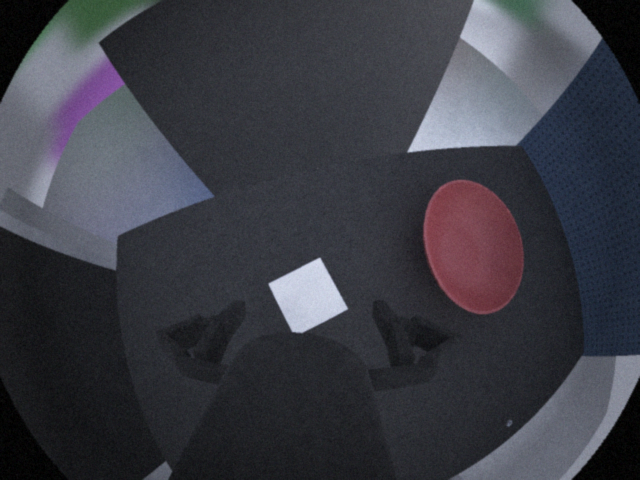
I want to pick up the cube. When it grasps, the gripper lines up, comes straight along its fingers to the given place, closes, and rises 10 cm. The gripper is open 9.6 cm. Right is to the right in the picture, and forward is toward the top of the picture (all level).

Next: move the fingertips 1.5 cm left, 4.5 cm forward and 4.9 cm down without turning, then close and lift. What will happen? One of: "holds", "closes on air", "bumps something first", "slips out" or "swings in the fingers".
slips out

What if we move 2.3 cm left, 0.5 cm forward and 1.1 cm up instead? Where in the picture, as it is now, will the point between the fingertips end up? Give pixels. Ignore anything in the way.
[273, 302]

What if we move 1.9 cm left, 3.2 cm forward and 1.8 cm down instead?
[287, 271]

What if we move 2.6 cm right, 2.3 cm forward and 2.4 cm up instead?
[346, 275]

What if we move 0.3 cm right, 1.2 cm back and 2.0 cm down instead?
[313, 324]
